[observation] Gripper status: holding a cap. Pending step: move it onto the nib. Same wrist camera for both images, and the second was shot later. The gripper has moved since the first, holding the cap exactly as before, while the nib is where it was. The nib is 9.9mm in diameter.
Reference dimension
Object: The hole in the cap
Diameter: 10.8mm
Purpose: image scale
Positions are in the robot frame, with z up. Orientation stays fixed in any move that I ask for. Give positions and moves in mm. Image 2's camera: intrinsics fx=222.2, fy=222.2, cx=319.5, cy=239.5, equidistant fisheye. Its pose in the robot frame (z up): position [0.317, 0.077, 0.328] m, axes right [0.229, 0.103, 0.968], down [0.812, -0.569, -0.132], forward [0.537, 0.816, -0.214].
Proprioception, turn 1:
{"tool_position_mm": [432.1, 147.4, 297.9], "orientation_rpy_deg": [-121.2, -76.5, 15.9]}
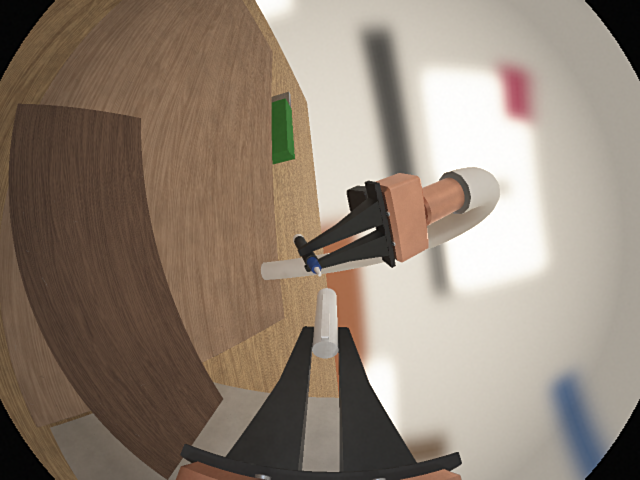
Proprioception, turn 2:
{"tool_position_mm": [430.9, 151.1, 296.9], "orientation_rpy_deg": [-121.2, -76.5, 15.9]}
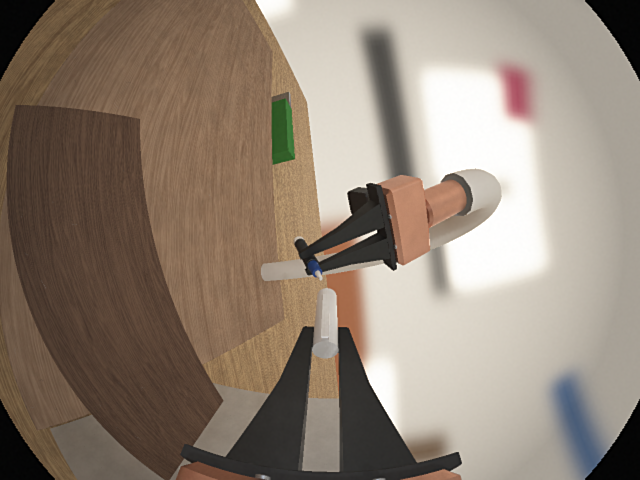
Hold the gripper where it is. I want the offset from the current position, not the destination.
[0.0, 0.0, 0.0]

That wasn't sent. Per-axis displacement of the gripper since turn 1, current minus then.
[-1.2, 3.7, -1.0]
